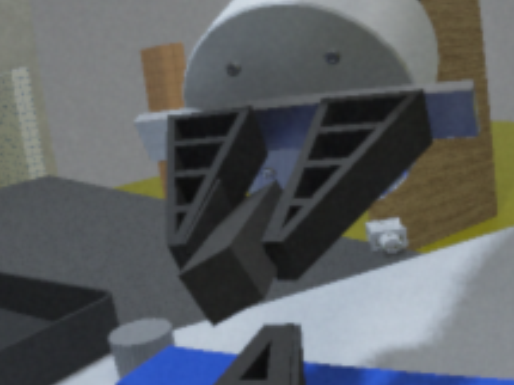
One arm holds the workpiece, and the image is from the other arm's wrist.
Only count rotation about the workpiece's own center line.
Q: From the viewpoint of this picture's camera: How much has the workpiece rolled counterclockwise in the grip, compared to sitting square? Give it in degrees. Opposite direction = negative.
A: 24
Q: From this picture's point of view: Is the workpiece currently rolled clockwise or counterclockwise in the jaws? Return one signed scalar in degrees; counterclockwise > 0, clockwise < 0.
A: 24
